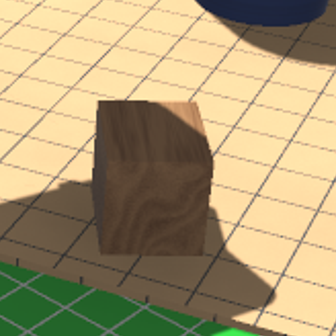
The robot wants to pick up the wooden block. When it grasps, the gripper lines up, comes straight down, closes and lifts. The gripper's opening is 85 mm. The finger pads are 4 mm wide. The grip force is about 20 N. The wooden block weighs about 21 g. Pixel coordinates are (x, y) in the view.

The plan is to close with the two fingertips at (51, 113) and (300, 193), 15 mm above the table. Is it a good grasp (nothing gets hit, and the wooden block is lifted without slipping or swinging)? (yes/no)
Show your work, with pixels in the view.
Way in: clear.
The fingers overlap it by 16 mm from their tips.
They meet a corner or a slope.
That's too steep for friction to hold.
Answer: no
